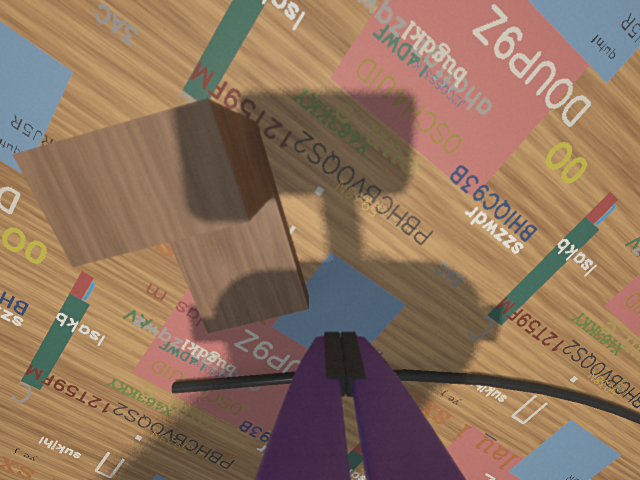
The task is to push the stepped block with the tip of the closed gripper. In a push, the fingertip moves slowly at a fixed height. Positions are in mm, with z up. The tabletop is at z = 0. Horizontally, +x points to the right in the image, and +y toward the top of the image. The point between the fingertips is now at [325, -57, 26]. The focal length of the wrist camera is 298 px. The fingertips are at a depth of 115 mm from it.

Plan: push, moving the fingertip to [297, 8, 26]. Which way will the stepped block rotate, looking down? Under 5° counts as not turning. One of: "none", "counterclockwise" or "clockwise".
counterclockwise
